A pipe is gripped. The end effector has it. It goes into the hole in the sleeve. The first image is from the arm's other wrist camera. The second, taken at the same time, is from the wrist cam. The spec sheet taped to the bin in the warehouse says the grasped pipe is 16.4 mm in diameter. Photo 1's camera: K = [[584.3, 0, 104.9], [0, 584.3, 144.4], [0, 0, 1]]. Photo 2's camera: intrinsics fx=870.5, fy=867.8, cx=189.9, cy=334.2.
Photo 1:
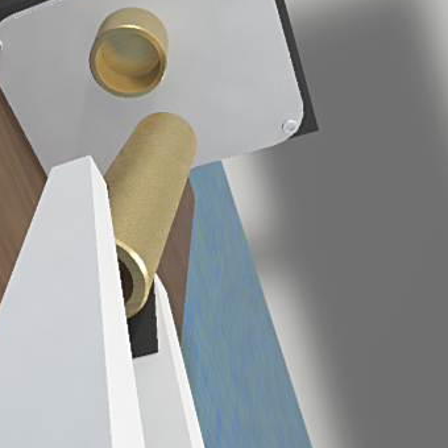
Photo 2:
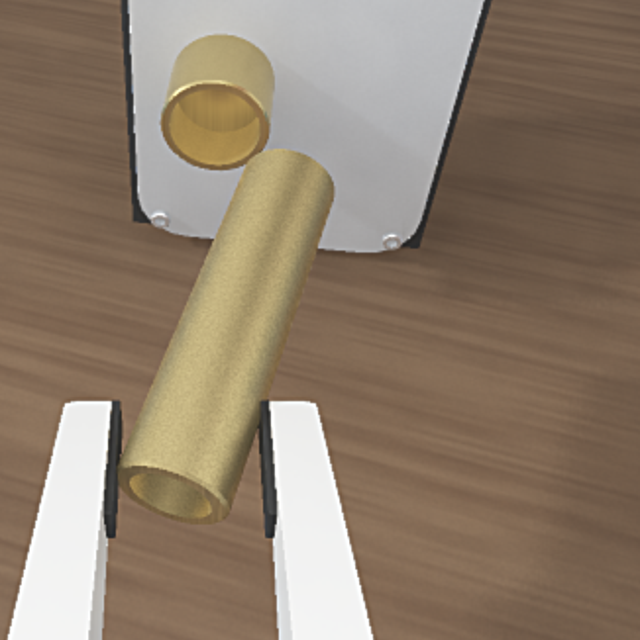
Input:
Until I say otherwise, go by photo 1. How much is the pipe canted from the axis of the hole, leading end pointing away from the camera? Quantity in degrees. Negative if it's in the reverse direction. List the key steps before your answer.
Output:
Leading end at x=164, y=143
30 mm back along its center line: x=139, y=194
If it were straight, that would be at x=159, y=215
The difference has a component of 16.5 px towards the camera
At about 3.93 px/mm, that's 16.5 / 3.93 = 4.2 mm
Its tail end leans asin(4.2 / 30) = 8° that way, so its leading end points away from the camera
Answer: +8
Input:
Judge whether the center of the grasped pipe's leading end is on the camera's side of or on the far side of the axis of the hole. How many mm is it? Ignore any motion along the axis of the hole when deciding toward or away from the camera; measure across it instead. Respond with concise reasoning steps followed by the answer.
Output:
Photo 1: leading end at x=164, y=143, hole at x=127, y=63
Photo 2: leading end at x=288, y=185, hole at x=214, y=128
Let g be the gap along the axis, d the offset away from photo 1's camera, and s the offset to the right in photo 1
s ≈ 12.3 mm
In photo 1 it looks 17.4 mm out along the axis: 0.39 g + 0.92 d - 0.09 s = 17.4
In photo 2 it looks 7.3 mm out along the axis: 0.6 g + 0.28 d - 0.75 s = 7.3
Solving: g = 22.6 mm, d = 10.5 mm
Answer: far side, 10.5 mm
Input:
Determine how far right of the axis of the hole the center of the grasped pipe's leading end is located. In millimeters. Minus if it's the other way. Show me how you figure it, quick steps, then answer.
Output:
Leading end at x=164, y=143, hole at x=127, y=63
Gap along the axis ≈ 22.3 mm
Pushed straight in, it lands at x=166, y=103
Its miss has a component of 43.9 px right
Scale that way ≈ 3.58 px/mm
Offset = 43.9 / 3.58 = 12.3 mm
Answer: +12.3
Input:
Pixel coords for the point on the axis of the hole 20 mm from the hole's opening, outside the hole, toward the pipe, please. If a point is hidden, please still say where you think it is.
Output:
x=120, y=94
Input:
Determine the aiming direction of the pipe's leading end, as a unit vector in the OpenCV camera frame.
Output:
[0.26, -0.35, 0.90]
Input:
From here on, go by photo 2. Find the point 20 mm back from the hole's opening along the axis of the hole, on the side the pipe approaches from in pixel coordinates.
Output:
x=202, y=195
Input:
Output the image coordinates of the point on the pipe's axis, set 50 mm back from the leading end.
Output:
x=197, y=424
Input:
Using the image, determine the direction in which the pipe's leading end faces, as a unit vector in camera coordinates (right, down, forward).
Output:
[0.32, -0.77, 0.55]
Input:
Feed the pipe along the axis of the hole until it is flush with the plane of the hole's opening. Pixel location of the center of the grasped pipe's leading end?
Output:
x=294, y=109
